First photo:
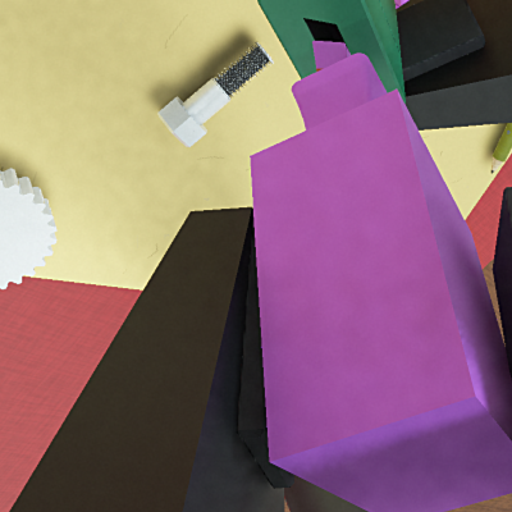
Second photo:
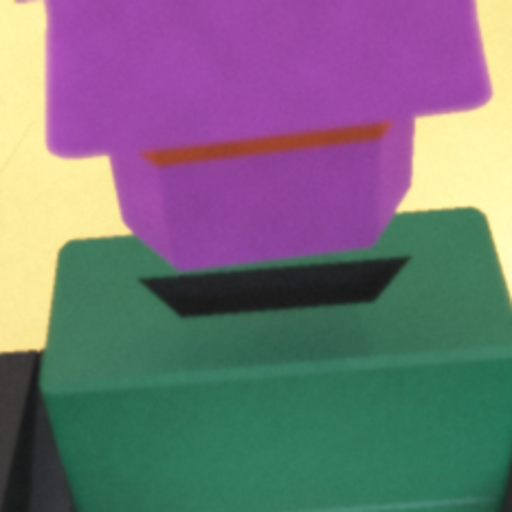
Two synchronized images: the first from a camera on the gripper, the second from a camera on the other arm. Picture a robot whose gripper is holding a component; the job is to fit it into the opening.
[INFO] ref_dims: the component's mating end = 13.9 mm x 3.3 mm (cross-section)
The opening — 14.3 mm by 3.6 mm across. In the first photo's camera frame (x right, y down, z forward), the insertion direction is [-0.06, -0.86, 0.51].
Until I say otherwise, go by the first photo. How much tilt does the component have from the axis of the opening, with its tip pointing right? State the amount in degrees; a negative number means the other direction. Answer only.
-6

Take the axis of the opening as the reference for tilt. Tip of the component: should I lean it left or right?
Right.

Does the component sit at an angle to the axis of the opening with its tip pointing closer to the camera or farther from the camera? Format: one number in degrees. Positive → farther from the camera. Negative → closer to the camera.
2

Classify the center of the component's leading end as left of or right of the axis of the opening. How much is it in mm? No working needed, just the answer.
1 mm right

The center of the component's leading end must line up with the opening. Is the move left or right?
left

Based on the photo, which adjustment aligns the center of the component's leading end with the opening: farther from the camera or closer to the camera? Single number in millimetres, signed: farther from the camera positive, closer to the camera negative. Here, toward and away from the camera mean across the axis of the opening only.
0

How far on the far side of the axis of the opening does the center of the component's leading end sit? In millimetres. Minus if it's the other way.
0

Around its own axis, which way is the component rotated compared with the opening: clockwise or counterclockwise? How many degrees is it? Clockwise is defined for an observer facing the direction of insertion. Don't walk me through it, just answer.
4 degrees counterclockwise

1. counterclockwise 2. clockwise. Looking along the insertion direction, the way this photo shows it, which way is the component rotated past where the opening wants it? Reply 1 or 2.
1
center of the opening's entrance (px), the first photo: (337, 57)
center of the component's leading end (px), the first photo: (348, 74)
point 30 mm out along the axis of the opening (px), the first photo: (343, 236)
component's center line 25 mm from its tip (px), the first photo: (376, 218)
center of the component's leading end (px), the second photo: (272, 236)
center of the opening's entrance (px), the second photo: (275, 288)
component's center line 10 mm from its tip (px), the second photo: (257, 38)
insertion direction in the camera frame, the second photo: [0.07, 0.66, 0.75]
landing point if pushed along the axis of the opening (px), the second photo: (277, 305)
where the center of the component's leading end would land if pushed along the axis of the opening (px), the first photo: (347, 54)

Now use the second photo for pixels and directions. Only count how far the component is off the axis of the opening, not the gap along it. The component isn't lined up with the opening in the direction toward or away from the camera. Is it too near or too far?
Too near
